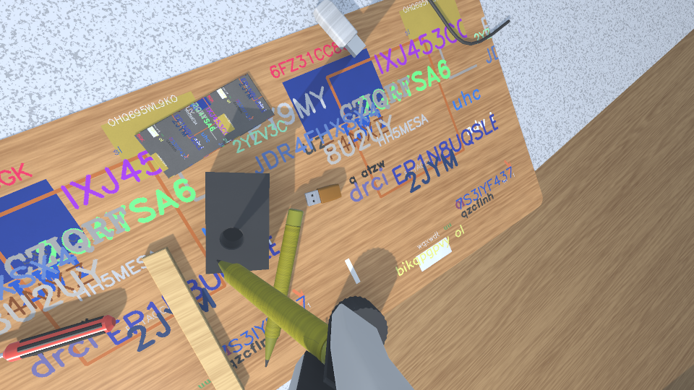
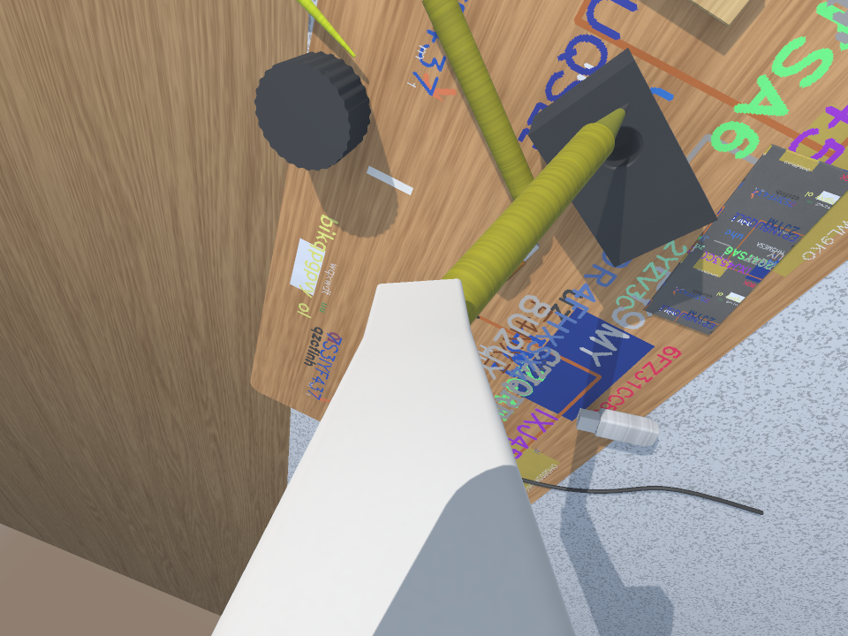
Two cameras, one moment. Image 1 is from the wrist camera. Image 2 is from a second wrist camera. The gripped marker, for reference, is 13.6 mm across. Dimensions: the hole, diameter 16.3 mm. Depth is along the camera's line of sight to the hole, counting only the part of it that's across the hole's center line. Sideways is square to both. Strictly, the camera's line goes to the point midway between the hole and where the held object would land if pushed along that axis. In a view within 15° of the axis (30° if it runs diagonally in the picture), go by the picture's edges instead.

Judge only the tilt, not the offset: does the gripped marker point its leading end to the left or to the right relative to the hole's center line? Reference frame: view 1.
Left
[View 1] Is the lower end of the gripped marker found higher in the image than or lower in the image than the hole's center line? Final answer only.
Lower
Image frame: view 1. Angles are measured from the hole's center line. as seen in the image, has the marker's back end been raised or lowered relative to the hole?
it's been lowered.
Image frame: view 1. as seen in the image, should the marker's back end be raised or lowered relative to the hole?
it should be raised.
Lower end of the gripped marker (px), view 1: (217,260)
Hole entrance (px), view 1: (232,238)
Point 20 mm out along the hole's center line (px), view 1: (231,244)
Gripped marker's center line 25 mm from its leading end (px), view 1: (231,271)
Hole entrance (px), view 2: (619,148)
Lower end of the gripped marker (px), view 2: (627,105)
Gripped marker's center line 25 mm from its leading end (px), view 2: (600,136)
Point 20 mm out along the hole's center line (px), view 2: (622,165)
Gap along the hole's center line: 5.6 mm
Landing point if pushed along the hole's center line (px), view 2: (626,101)
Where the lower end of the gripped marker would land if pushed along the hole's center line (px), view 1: (218,258)
